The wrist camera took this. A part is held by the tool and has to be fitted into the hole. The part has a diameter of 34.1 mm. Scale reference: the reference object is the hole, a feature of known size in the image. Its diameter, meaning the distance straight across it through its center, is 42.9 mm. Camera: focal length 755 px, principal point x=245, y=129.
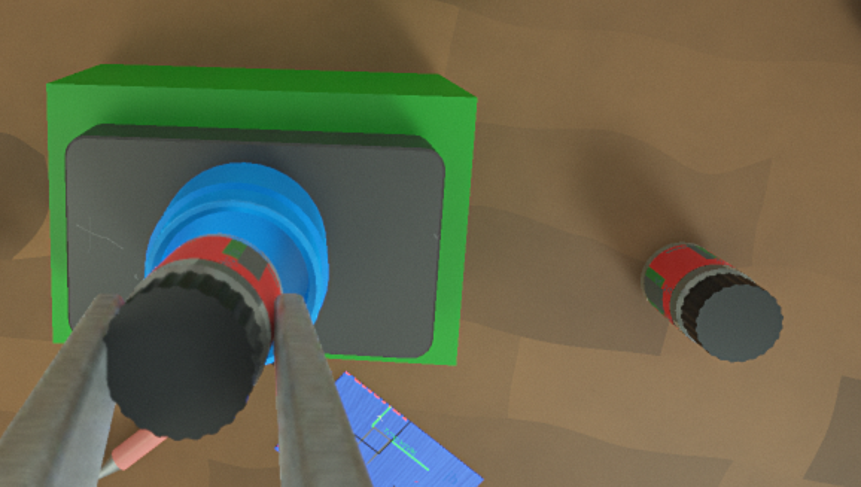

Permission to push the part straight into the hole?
Not yet. Swing the part's rear end 6 degrees right and 5 degrees away from the camera, pivoting on its leading end. Then slide it straight in.

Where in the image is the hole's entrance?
x=232, y=287

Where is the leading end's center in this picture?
x=220, y=294

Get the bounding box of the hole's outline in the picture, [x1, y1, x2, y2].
[157, 213, 308, 358]

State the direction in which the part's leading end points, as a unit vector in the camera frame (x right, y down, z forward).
[0.15, -0.07, 0.99]

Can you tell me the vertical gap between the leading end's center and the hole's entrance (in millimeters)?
10 mm

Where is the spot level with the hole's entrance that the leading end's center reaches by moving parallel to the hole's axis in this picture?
x=224, y=280
